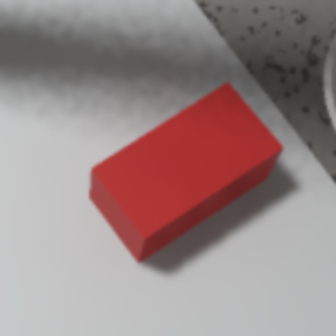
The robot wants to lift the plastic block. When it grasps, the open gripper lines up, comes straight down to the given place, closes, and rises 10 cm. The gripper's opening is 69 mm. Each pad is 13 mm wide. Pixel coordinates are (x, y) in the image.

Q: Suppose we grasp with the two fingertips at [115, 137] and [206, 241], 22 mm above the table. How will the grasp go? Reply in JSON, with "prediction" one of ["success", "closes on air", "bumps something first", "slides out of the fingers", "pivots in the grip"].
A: {"prediction": "success"}
